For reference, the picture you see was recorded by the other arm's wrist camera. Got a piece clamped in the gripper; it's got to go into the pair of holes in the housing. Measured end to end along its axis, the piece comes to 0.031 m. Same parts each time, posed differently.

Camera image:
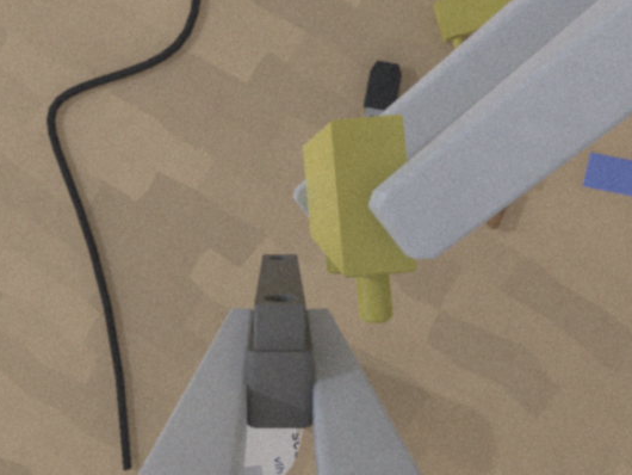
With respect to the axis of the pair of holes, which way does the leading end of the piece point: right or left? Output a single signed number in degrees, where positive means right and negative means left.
5.3
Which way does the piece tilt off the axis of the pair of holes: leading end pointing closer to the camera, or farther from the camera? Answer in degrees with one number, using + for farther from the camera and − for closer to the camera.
-2.2
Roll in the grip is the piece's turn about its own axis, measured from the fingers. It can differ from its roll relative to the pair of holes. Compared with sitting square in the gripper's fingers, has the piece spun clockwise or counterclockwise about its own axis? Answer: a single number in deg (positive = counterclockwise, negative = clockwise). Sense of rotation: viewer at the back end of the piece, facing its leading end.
-6.8
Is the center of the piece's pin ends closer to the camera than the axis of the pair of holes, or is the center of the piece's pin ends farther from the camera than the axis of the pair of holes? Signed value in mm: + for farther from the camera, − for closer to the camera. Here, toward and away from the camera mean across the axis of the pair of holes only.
-26.9
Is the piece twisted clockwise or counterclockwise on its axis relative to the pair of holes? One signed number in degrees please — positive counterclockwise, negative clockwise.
1.7

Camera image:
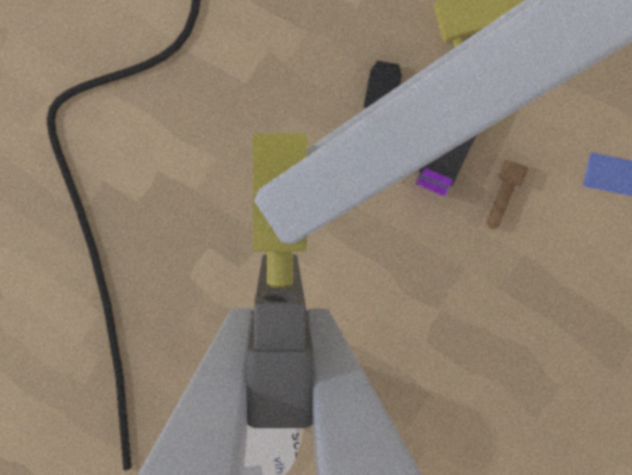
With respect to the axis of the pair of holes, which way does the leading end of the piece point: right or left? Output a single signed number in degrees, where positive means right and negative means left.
0.0
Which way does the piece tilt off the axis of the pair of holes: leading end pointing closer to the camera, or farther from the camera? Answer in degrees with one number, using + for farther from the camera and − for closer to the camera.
0.0
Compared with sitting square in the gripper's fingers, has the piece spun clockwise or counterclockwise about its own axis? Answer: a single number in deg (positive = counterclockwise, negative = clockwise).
0.0
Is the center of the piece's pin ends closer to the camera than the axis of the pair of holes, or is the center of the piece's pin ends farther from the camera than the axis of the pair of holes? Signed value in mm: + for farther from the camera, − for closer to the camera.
0.0
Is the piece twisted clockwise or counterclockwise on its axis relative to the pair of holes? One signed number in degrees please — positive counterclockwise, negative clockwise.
0.0

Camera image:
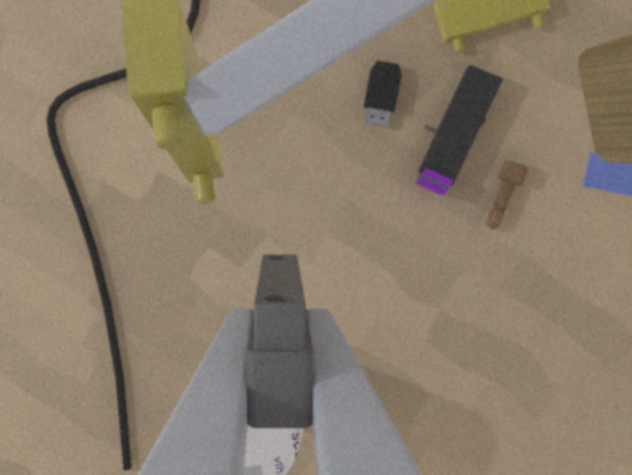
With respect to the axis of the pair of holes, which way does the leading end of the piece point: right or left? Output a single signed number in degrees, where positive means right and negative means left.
7.3
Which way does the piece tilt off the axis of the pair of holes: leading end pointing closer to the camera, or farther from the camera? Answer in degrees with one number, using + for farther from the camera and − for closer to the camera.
-19.4
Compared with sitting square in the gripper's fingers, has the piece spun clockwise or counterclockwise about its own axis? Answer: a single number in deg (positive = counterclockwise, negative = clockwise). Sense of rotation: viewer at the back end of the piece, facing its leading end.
-18.2
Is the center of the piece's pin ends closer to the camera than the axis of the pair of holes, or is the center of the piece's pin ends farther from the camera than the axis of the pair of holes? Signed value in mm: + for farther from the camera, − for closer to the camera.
-5.9
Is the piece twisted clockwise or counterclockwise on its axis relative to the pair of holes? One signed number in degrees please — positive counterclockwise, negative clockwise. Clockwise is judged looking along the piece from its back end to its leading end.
-0.2

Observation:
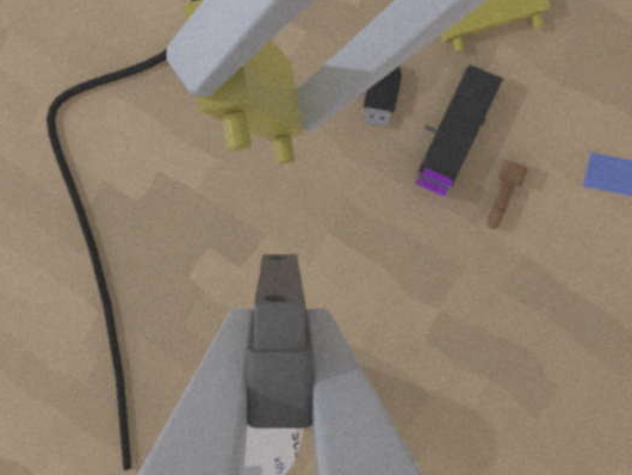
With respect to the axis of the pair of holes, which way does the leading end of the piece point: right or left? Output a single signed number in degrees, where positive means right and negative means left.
9.4
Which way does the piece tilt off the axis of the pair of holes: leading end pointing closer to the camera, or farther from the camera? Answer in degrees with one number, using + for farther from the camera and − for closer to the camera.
-6.9
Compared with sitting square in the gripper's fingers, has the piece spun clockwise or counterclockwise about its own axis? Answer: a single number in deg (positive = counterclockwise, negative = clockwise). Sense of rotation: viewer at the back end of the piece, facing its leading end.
8.3
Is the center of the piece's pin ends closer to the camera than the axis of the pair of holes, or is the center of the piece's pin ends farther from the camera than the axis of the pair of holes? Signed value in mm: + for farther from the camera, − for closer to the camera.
3.5
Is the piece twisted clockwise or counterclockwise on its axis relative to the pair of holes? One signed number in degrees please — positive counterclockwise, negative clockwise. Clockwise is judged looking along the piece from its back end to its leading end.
-12.7

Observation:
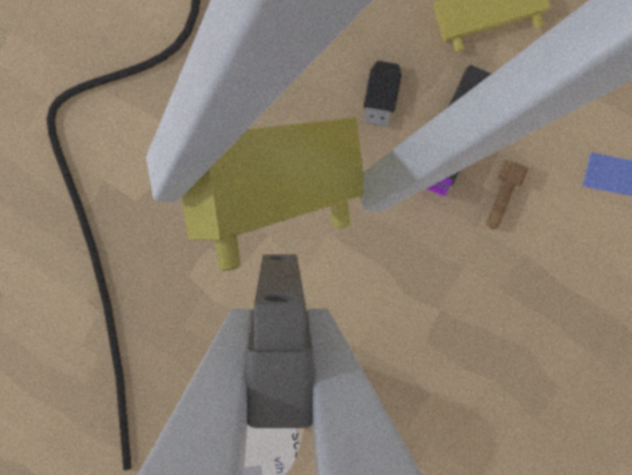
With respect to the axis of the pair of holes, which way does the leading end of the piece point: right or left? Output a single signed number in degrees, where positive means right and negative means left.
7.7
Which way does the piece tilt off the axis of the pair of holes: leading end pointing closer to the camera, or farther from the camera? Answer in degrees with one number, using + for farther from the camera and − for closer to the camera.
2.0
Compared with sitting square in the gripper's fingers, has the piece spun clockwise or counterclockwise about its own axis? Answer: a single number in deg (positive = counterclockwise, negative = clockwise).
10.8
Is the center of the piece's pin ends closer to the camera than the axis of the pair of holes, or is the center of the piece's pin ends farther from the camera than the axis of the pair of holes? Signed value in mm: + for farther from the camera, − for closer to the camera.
7.8
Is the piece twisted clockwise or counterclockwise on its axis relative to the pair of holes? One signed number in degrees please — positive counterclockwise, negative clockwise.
-41.0
